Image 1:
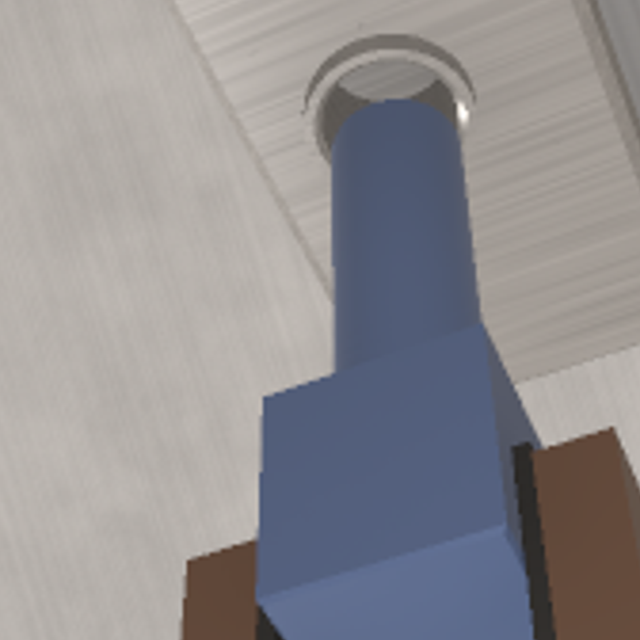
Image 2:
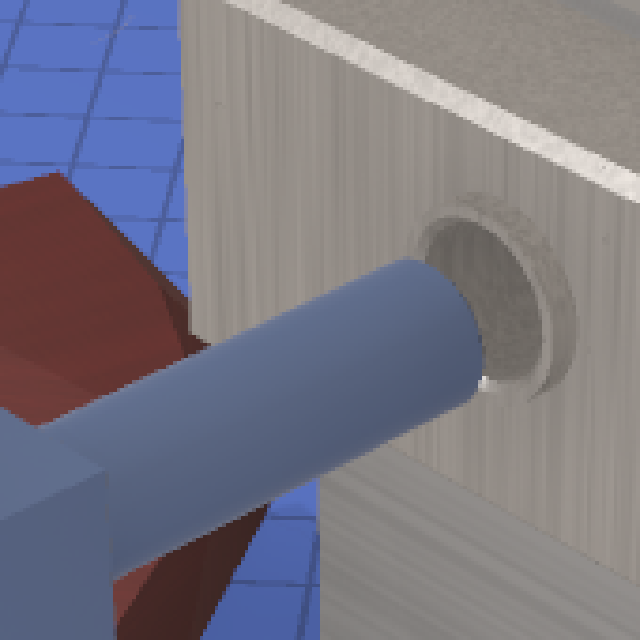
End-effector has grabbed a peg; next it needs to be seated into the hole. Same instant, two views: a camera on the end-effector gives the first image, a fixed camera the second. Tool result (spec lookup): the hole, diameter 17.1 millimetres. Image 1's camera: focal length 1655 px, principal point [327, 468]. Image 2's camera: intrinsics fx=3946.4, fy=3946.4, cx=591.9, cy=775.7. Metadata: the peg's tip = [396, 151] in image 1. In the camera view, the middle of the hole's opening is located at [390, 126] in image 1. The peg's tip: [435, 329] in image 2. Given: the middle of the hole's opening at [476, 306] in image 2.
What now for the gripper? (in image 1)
It's lined up and straight, so slide it straight in.
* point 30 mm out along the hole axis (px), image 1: [399, 273]
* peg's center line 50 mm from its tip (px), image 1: [414, 429]
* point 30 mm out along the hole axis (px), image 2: [254, 412]
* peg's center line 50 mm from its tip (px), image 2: [46, 518]
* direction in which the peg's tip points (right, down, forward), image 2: [0.70, -0.42, 0.58]
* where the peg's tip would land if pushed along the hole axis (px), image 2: [476, 310]
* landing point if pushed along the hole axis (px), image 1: [394, 125]
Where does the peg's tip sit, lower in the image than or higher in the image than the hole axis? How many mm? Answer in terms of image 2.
0 mm
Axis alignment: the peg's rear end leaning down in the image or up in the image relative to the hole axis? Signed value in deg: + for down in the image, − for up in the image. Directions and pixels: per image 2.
0
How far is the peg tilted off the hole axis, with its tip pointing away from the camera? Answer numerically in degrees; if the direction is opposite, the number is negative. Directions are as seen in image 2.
0
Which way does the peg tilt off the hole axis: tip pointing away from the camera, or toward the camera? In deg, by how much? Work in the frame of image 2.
0°
